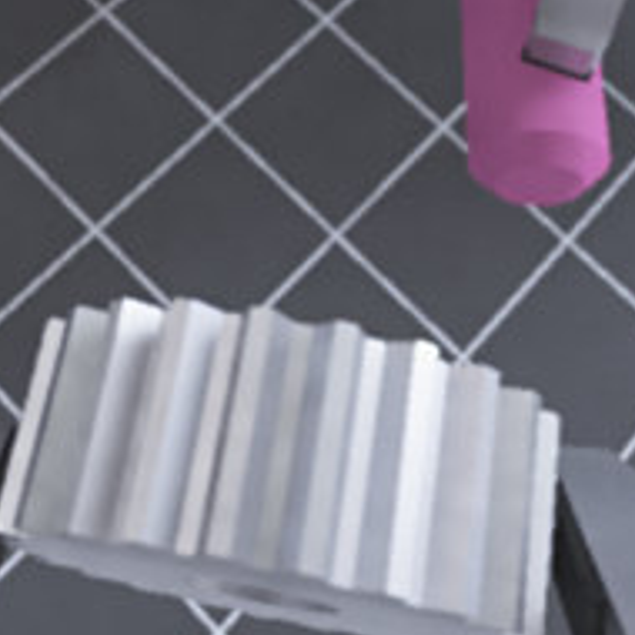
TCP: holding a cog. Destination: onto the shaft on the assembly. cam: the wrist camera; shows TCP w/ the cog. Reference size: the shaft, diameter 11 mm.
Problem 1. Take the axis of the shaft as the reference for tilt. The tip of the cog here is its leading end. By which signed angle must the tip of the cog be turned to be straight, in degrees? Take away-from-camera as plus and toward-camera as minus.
+3°
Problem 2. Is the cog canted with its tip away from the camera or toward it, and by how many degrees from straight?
Tip toward the camera, 3°
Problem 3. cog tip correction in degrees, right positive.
-7
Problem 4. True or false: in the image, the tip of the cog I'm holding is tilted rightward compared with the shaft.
True
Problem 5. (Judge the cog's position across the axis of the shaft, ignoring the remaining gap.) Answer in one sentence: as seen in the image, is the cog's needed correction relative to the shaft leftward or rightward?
Its needed correction is rightward.
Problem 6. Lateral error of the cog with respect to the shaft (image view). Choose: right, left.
Left
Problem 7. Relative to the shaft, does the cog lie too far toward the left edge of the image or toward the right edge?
It lies too far toward the left edge.
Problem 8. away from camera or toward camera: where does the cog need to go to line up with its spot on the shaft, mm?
toward camera, 7.5 mm
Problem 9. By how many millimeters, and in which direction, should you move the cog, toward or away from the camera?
7.5 mm toward the camera
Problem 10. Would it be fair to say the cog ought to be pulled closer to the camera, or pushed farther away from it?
pulled
